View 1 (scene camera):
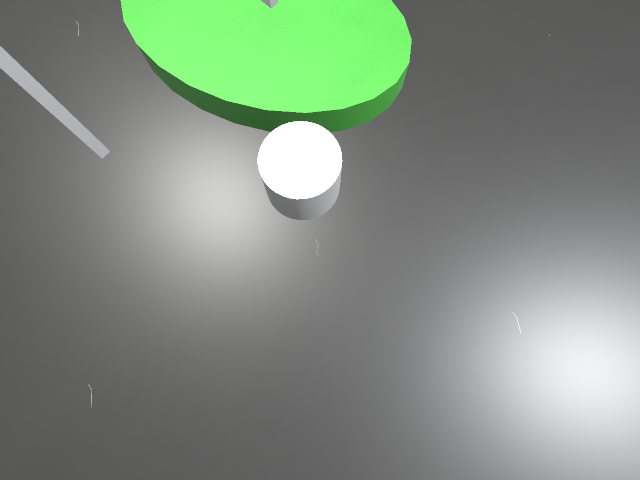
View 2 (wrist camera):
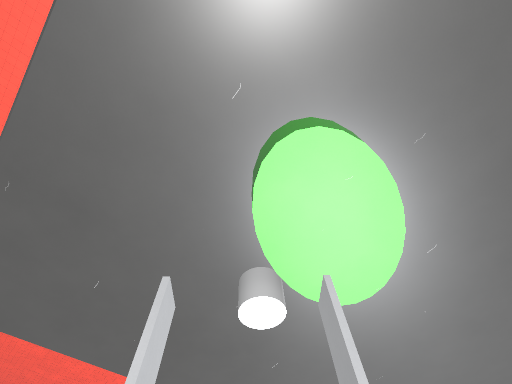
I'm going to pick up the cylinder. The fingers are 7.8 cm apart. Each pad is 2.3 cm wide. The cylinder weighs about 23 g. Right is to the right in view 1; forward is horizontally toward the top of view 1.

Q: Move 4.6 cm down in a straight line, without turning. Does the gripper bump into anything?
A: Yes.
